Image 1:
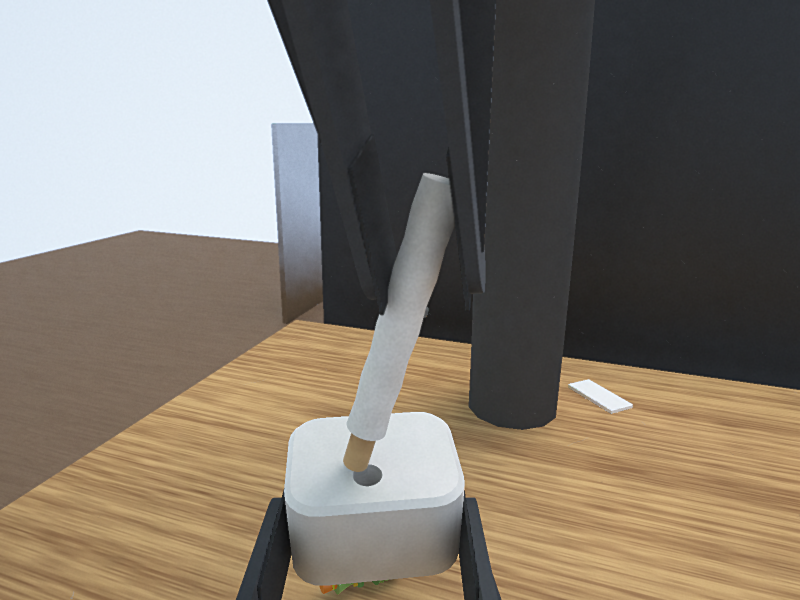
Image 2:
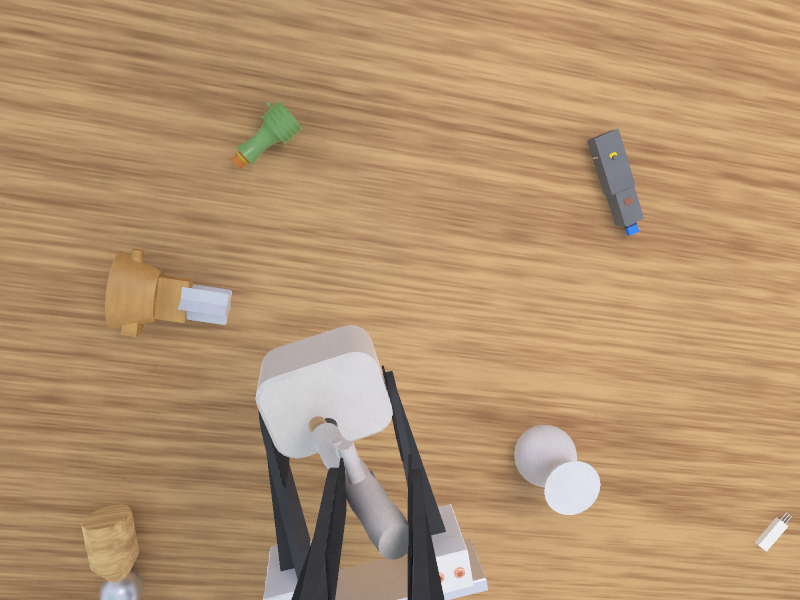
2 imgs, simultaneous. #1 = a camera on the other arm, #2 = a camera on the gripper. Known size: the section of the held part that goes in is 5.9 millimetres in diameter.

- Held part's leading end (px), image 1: (355, 463)
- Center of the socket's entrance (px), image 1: (367, 475)
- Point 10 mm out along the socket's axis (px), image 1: (366, 441)
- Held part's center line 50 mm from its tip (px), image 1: (417, 264)
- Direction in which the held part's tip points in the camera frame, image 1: [-0.28, 0.89, 0.35]
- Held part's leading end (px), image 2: (317, 424)
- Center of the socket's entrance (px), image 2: (327, 426)
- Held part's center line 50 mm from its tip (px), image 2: (369, 501)
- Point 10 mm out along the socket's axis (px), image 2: (328, 444)
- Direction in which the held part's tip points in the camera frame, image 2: [-0.39, -0.17, 0.90]
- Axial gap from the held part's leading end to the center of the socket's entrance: 1 mm
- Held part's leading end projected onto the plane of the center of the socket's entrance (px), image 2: (317, 422)
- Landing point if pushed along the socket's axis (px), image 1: (355, 467)
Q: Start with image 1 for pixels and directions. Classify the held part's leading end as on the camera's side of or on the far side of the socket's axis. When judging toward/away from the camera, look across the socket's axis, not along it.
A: Far side
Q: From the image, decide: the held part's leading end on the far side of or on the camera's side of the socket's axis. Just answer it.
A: Far side
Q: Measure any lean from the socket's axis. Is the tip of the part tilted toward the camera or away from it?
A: toward
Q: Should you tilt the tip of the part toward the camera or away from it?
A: away
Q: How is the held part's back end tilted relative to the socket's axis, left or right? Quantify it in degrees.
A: Right, 16.1 degrees
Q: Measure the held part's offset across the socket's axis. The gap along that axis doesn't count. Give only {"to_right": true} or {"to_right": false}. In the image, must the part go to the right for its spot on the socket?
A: {"to_right": true}
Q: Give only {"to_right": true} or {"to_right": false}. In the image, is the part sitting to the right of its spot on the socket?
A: {"to_right": false}
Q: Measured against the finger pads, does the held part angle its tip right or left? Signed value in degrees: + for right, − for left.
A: -23.6
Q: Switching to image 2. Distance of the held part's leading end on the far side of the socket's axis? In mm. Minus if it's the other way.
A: -2
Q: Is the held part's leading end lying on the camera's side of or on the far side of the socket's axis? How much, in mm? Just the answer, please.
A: Camera's side, 2 mm
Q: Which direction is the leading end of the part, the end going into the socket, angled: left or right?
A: left
